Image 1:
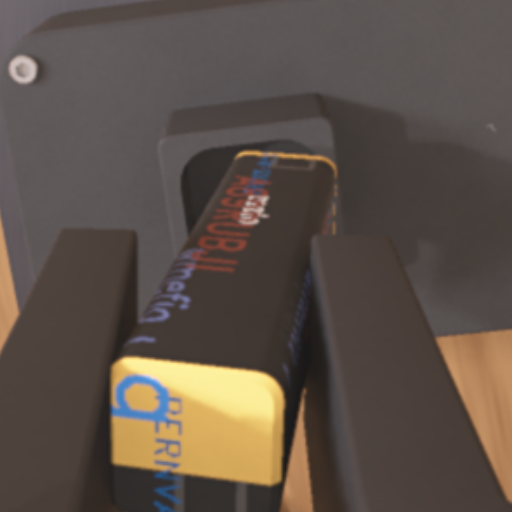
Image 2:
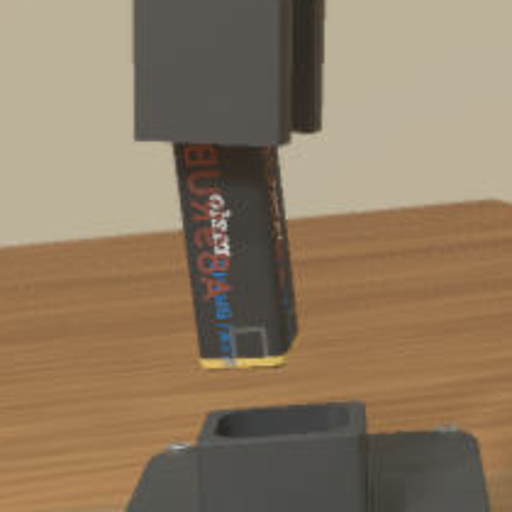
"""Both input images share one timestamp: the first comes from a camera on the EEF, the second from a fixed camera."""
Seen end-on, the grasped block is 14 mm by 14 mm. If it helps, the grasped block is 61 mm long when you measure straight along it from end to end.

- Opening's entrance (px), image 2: (282, 421)
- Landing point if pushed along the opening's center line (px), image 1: (281, 179)
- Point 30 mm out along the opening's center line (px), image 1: (257, 297)
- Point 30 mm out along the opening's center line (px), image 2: (268, 233)
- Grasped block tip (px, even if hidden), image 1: (283, 202)
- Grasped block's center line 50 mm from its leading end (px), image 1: (217, 381)
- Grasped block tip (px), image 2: (251, 355)
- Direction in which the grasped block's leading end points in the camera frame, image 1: [0.21, -0.20, 0.96]
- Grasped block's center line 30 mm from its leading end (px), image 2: (229, 173)

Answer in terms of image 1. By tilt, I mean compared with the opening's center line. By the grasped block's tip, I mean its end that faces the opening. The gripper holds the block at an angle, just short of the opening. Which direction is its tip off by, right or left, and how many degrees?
Right, 9 degrees

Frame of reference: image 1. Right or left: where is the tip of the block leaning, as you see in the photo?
right

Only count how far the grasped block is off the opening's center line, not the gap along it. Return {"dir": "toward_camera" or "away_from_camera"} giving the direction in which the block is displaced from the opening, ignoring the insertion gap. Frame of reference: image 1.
{"dir": "toward_camera"}

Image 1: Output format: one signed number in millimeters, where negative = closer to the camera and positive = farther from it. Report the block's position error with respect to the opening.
-4.7

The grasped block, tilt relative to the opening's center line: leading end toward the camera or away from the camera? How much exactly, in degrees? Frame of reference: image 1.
Away, 1 degree
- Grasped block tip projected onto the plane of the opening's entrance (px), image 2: (256, 417)
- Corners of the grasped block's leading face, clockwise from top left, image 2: (220, 344), (297, 341), (283, 367), (204, 371)

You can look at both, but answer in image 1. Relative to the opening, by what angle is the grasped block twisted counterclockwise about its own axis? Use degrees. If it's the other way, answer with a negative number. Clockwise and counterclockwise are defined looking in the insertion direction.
-9

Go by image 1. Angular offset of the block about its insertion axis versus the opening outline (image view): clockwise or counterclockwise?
clockwise
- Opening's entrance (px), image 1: (255, 211)
